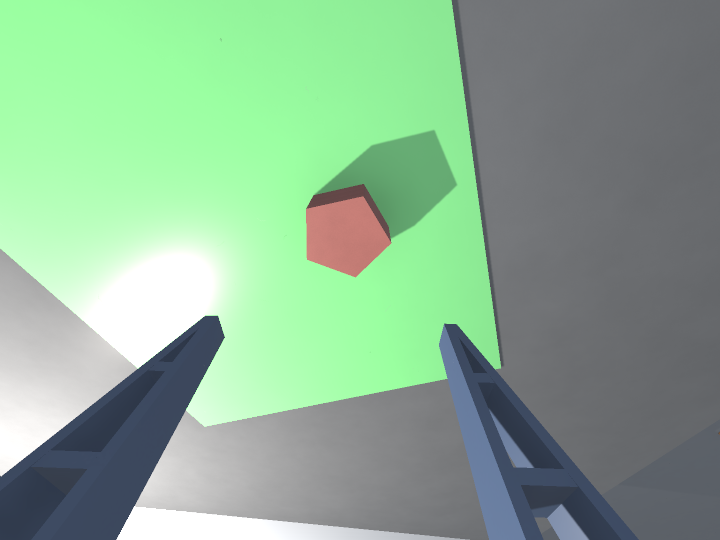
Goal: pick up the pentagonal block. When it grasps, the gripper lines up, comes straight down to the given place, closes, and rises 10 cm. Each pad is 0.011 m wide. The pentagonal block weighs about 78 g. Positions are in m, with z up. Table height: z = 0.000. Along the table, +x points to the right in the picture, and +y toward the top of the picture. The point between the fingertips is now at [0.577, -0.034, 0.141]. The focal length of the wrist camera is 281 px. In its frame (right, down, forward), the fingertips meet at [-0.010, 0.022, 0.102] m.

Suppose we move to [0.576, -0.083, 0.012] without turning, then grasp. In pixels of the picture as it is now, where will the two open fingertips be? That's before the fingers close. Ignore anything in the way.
[302, 262] and [397, 265]

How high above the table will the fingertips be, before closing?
0.012 m

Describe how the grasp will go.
It slips out as the fingers close.
